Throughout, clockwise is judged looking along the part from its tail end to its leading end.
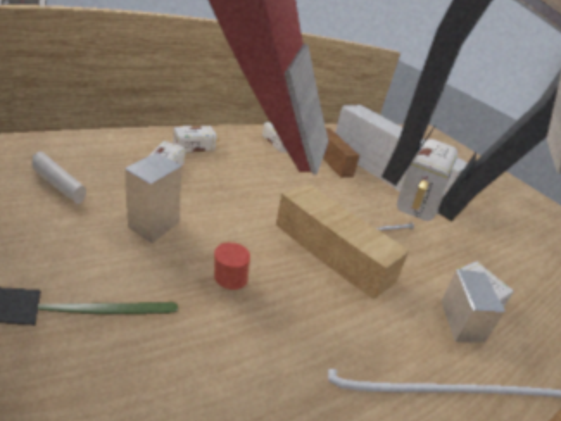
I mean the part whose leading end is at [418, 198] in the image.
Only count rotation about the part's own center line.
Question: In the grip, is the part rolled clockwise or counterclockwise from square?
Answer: clockwise

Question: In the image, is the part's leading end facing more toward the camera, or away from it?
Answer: toward

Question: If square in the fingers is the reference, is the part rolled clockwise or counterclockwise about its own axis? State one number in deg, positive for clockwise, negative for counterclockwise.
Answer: 14
